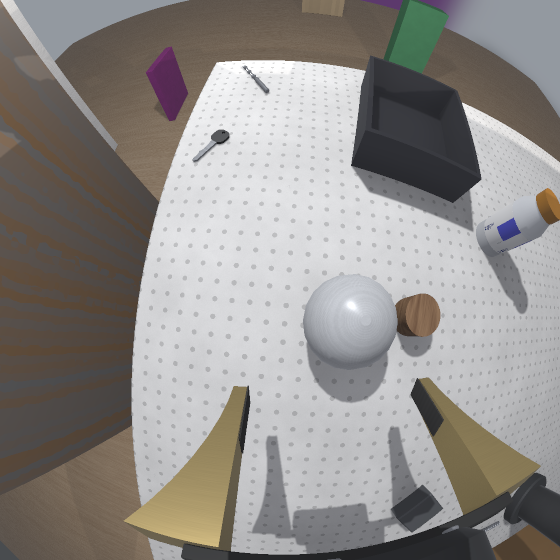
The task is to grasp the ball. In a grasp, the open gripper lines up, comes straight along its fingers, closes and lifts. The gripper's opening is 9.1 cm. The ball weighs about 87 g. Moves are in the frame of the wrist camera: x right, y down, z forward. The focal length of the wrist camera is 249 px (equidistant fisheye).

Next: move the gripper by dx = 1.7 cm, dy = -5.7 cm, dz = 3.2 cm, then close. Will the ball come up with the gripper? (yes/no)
no

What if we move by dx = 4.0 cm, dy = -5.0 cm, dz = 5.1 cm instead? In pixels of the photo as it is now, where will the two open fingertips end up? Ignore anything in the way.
[315, 292] and [429, 292]
